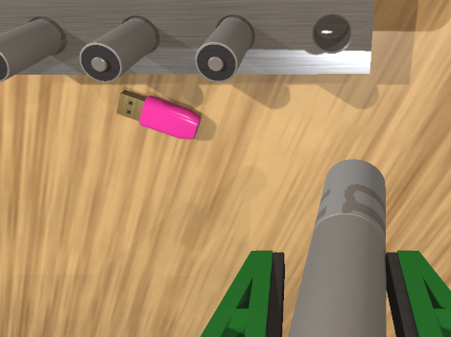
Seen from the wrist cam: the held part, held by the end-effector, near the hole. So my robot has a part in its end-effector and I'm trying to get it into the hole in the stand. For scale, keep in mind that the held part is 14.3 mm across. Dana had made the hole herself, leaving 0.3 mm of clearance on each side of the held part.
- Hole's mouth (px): (332, 34)
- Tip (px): (355, 183)
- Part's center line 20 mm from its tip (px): (348, 243)
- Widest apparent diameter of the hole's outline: 38 px
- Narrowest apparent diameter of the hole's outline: 36 px
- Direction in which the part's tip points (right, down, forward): [0.19, -0.40, 0.90]
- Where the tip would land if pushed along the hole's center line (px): (340, 67)

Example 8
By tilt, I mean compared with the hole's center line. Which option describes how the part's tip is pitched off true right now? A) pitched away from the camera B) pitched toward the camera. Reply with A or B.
A

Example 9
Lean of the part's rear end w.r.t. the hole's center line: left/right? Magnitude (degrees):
8° left

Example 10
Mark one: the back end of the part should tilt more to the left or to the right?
right

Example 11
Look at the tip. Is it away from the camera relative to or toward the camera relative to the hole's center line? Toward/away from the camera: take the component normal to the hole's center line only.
Away

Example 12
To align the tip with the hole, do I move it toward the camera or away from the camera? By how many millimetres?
14.6 mm toward
